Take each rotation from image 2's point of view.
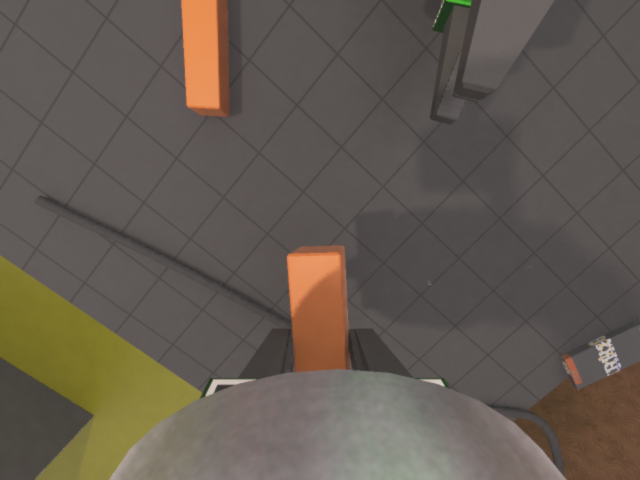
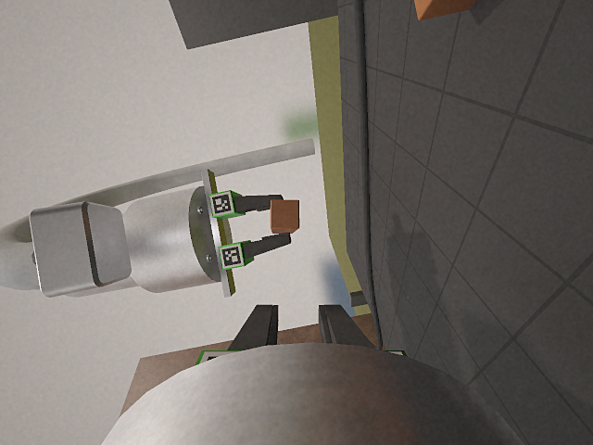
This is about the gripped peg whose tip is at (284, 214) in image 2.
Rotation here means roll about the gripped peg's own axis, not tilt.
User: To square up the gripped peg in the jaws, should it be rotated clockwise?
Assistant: No
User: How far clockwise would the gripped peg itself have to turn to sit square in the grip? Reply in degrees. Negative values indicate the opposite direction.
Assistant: -11.0
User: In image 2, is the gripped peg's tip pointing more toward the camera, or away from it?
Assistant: Toward
